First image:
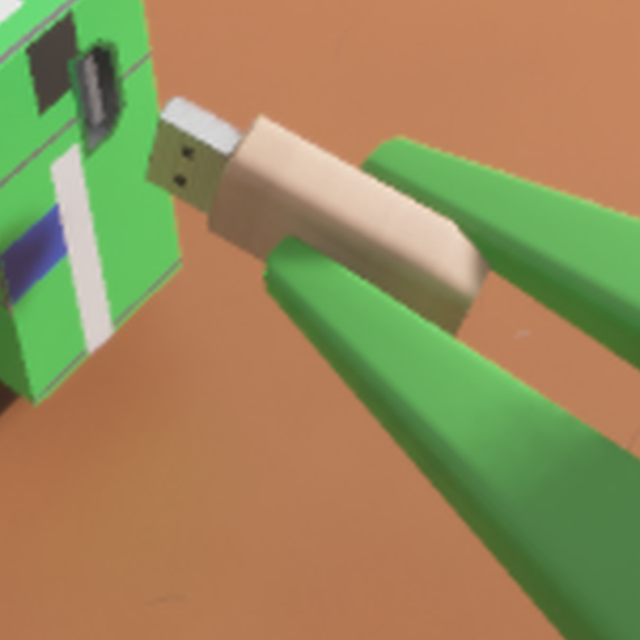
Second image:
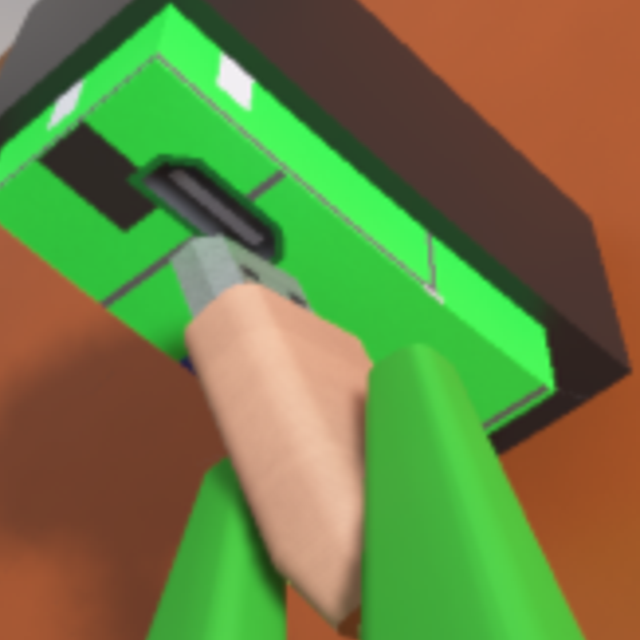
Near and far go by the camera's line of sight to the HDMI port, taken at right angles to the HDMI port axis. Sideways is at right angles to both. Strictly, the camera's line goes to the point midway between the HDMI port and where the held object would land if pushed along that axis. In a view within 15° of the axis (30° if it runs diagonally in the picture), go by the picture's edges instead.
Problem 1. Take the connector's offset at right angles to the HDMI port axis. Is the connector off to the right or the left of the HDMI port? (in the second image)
It's off to the right.
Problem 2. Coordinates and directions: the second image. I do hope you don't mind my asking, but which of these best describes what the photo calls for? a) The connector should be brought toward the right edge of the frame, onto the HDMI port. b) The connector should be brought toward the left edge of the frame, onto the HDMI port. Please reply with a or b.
b
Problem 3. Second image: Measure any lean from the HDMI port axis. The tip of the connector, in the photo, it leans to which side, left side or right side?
left
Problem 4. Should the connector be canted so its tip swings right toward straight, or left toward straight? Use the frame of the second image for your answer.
Right
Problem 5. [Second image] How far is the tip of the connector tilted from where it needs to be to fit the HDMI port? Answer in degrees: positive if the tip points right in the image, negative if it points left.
-21°
